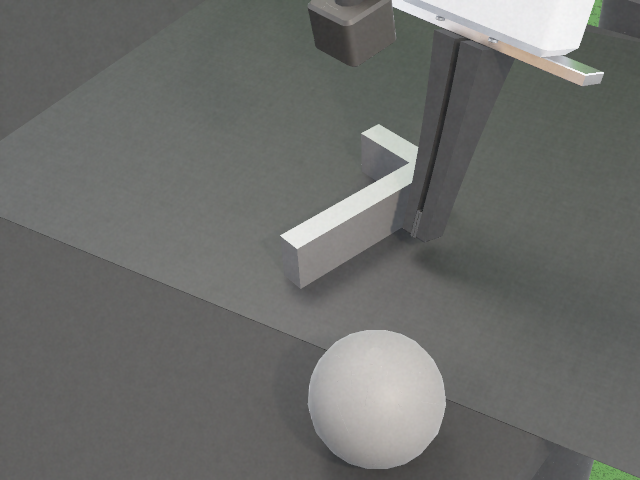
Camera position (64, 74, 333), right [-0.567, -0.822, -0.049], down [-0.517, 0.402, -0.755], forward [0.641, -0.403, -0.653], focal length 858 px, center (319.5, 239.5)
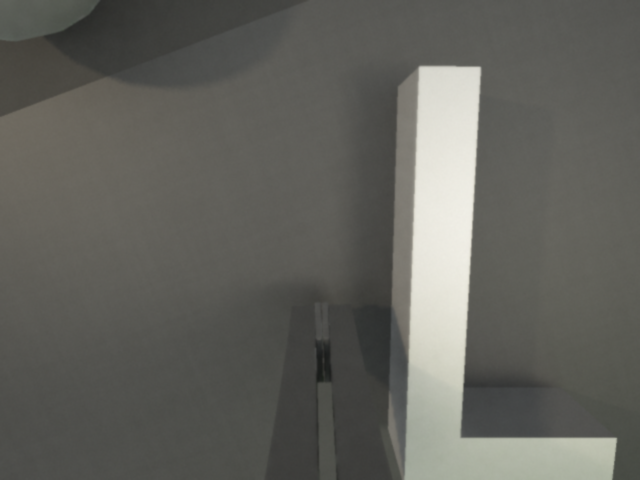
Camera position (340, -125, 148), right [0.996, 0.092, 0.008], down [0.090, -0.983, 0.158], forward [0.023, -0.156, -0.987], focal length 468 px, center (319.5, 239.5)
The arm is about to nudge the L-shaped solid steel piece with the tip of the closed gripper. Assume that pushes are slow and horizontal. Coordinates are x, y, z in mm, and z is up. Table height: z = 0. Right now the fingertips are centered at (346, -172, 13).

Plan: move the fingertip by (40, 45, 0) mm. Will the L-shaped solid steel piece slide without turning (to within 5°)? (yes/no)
no
